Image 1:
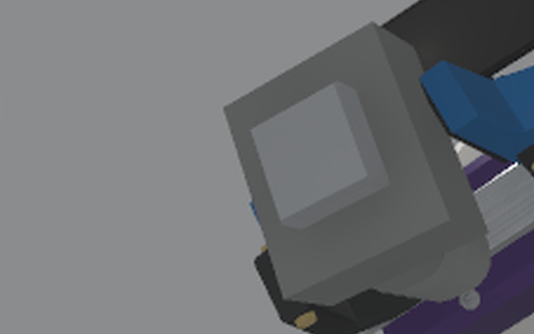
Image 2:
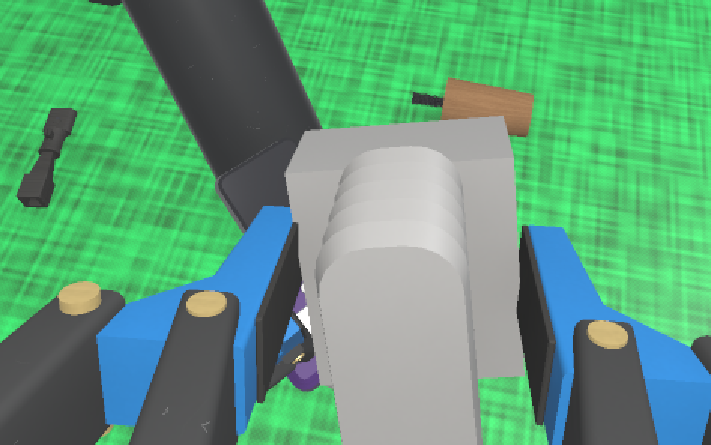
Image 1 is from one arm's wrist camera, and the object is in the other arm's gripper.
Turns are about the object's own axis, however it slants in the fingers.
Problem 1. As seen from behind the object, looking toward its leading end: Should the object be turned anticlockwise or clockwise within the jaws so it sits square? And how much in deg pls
9° clockwise
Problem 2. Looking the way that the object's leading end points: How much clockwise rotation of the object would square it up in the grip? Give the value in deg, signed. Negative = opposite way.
9
